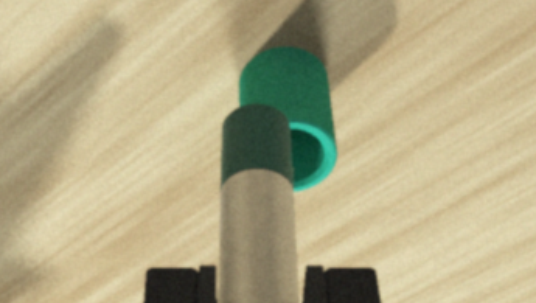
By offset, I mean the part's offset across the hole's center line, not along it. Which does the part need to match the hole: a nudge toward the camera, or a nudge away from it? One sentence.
It needs a nudge away from the camera.
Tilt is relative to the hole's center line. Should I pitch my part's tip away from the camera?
Yes.
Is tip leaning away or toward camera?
toward
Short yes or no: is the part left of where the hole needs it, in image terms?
Yes
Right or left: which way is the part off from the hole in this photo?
It's off to the left.
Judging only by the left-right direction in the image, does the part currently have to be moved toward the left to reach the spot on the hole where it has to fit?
No
